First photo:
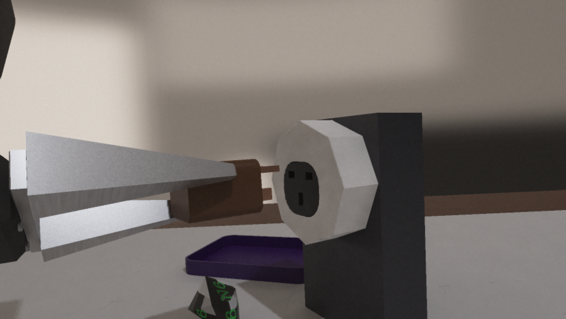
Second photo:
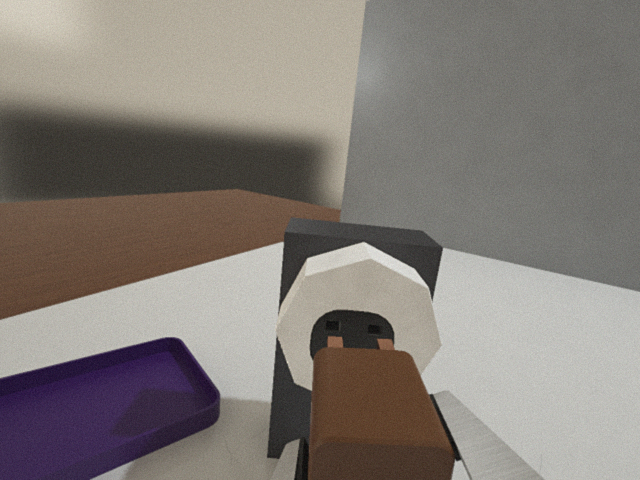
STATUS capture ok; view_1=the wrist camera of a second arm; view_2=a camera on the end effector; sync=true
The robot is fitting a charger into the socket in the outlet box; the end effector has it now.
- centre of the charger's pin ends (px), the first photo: (270, 182)
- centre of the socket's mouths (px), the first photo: (300, 188)
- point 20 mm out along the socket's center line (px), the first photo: (276, 191)
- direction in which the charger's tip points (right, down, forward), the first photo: [0.85, -0.06, 0.52]
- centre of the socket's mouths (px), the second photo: (351, 344)
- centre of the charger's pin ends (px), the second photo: (357, 359)
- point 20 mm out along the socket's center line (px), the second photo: (355, 367)
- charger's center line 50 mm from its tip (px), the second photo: (372, 452)
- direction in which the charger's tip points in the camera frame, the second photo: [0.01, -0.25, 0.97]
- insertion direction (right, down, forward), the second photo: [0.01, -0.25, 0.97]
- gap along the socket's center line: 24.4 mm
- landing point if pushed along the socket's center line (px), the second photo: (353, 332)
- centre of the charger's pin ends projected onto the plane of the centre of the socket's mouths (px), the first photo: (299, 179)

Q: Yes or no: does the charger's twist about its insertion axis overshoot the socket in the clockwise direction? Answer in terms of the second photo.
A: No

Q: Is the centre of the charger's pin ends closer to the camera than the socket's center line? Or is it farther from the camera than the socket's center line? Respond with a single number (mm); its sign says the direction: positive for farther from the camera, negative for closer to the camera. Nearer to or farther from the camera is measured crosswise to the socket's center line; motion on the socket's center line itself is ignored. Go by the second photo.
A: -6.7

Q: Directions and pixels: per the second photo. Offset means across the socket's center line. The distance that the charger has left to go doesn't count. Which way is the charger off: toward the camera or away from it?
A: Toward the camera, 6.7 mm.
